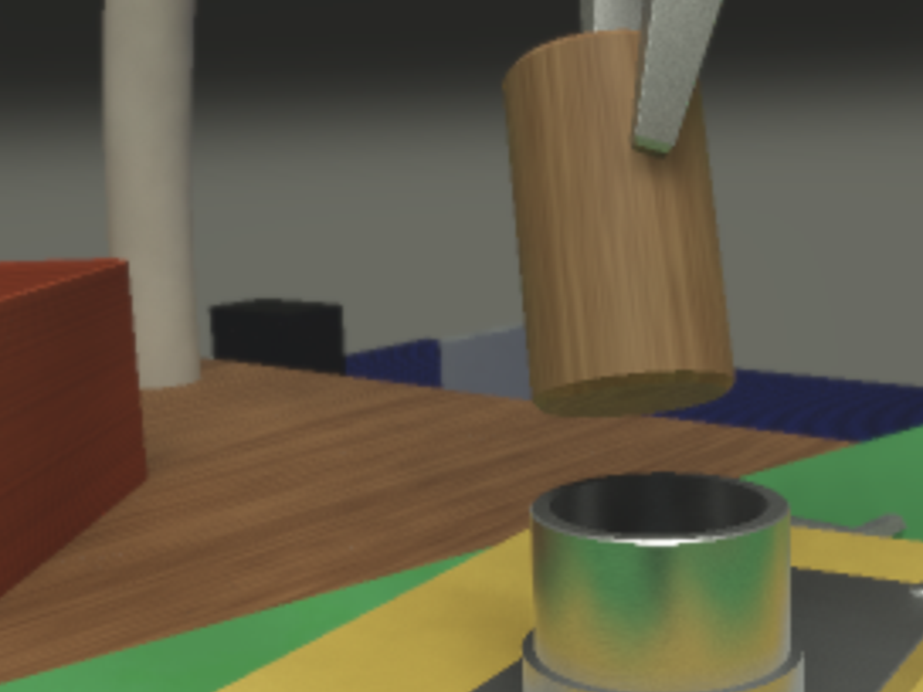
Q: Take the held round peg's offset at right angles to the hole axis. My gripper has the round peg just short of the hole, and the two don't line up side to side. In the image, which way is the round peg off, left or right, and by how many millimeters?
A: Left, 3 mm

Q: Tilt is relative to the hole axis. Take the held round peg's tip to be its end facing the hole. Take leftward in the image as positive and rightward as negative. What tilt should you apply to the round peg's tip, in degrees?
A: 5°

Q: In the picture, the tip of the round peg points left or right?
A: right

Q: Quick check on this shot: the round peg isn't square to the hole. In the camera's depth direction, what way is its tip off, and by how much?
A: Toward the camera, 21°

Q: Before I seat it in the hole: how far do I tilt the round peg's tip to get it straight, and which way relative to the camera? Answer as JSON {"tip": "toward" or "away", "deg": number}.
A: {"tip": "away", "deg": 21}

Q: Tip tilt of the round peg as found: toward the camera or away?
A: As found, the tip is tilted 21° toward the camera.

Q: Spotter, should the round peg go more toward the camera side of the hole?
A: Yes

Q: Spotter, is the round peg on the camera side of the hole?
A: No
